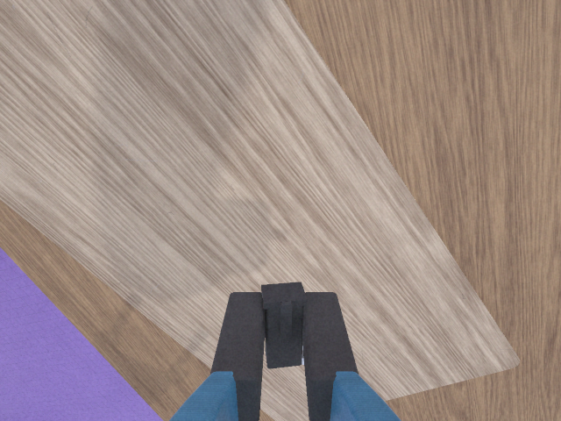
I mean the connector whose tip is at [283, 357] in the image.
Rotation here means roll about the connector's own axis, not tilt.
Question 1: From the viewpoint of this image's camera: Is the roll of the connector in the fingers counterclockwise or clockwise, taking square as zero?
counterclockwise
